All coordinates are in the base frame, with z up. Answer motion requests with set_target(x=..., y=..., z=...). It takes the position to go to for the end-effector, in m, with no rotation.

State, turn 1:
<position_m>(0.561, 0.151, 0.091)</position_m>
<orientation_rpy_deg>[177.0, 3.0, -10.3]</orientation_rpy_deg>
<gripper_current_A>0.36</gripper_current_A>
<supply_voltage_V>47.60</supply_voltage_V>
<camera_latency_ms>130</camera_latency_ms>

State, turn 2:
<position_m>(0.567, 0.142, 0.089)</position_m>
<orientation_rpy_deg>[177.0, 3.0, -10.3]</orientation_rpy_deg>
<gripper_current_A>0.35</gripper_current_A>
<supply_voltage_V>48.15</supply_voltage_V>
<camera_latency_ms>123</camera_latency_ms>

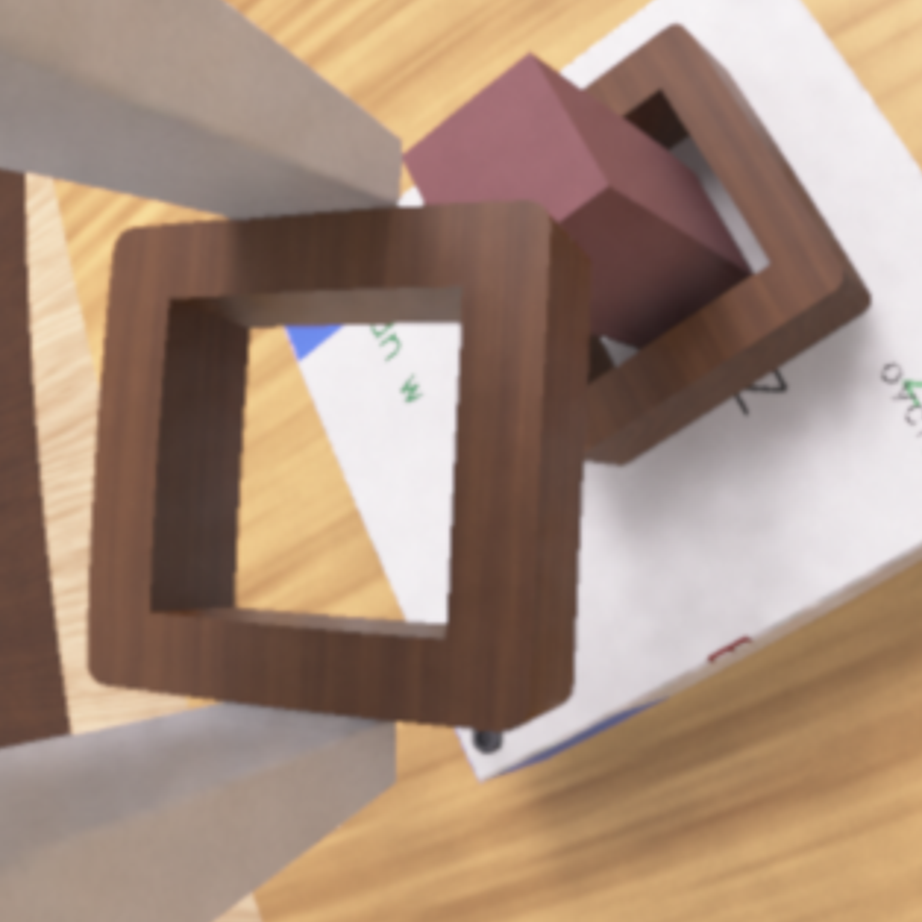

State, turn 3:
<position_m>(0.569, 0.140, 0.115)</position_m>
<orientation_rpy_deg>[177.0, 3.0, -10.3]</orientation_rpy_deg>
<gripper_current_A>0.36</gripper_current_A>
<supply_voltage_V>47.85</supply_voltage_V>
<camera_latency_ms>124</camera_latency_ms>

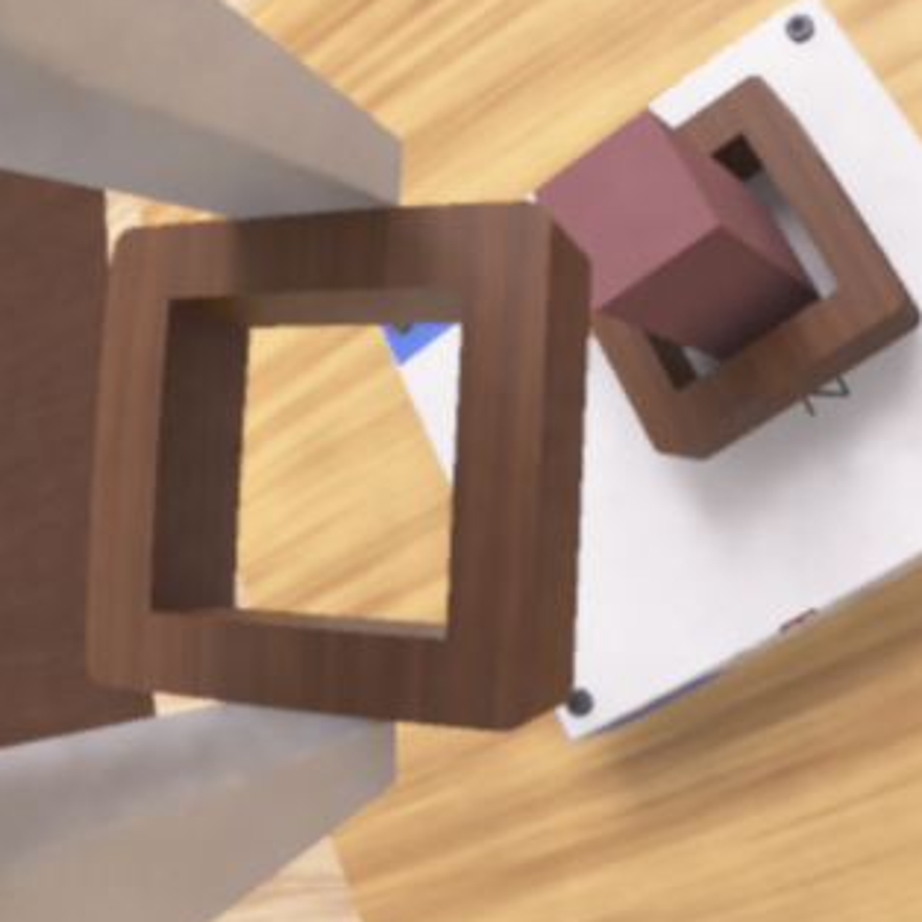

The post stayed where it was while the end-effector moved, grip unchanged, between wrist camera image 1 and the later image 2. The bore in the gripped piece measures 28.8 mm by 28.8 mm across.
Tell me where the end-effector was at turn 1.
(0.561, 0.151, 0.091)

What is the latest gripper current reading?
0.36 A

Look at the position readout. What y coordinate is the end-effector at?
0.140
